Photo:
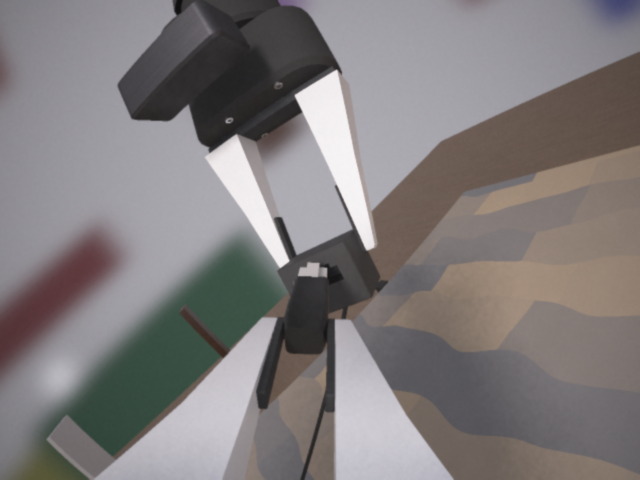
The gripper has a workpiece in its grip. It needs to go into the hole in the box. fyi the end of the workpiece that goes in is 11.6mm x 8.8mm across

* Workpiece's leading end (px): (313, 274)
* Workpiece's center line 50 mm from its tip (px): (304, 338)
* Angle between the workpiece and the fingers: 0.0°
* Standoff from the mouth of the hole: 5.1 mm
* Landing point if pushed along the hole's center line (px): (317, 270)

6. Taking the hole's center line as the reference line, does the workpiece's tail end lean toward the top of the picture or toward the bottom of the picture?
Down

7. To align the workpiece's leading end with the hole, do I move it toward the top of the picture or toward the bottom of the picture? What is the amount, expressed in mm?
Down, 2.4 mm

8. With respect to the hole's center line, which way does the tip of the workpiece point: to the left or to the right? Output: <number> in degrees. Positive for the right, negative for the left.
-15.4

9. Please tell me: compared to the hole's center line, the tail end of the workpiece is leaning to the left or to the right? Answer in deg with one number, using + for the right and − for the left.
15.4

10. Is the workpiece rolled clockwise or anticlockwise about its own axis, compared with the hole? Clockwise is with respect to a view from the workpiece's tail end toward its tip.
Clockwise

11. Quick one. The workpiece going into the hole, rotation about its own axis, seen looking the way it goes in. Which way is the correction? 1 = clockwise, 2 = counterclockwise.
2

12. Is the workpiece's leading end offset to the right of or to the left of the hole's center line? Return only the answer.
Left

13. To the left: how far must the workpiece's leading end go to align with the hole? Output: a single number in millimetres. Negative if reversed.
-5.4

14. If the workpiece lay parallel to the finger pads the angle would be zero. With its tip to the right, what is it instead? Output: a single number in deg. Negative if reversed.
0.0
